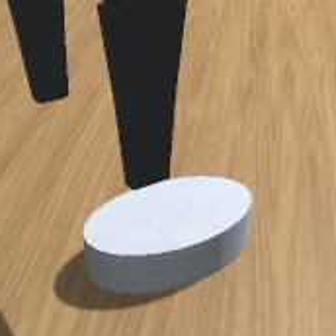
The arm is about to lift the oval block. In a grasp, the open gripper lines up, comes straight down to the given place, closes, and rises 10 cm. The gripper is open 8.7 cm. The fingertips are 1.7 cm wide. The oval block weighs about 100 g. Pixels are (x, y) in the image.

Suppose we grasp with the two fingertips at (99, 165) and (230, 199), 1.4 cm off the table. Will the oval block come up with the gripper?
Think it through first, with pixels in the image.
Way in: a finger hits the oval block at (226, 191).
Answer: No
